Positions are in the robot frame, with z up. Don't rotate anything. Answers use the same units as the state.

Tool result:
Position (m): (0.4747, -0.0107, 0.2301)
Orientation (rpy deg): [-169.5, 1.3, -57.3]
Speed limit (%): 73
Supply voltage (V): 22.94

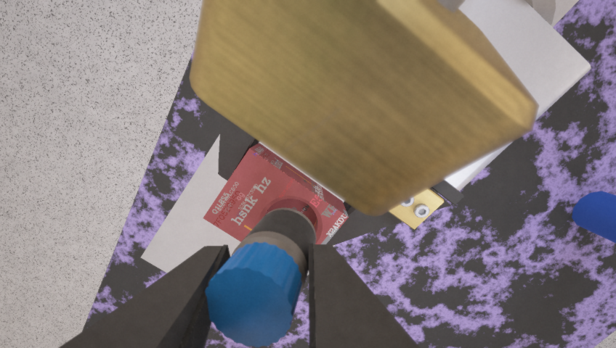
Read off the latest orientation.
[-169.5, 1.3, -57.3]
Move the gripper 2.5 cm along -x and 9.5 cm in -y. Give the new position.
(0.4497, -0.1057, 0.2301)
